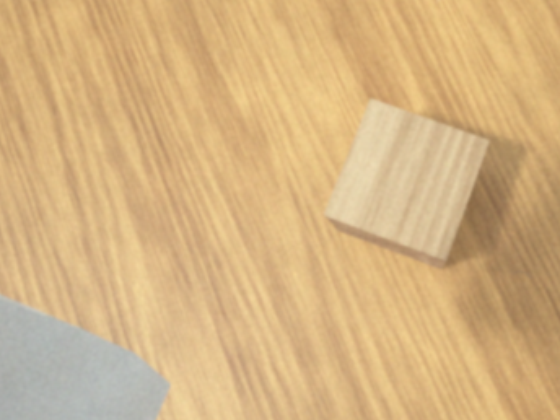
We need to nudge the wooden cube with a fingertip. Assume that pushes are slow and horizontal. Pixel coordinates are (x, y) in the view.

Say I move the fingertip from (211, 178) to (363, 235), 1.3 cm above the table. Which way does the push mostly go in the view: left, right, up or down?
right

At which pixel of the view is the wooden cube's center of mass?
(408, 189)

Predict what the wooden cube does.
It slides, and turns counterclockwise by about 15° (seen from above).
